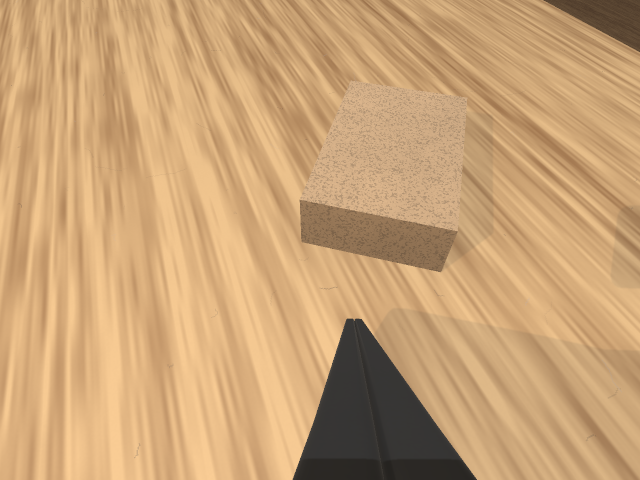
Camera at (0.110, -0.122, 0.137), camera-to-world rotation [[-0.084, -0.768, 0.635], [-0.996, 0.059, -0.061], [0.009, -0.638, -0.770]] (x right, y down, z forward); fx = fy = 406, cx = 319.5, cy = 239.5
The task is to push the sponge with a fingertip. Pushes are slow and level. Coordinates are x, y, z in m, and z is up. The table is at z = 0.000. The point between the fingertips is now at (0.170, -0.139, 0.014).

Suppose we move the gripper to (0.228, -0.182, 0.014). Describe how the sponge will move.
It slides, and turns counterclockwise by about 15° (seen from above).

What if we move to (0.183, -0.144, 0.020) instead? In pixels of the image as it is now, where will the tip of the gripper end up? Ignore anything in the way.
(363, 289)

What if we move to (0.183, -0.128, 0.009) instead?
(315, 307)
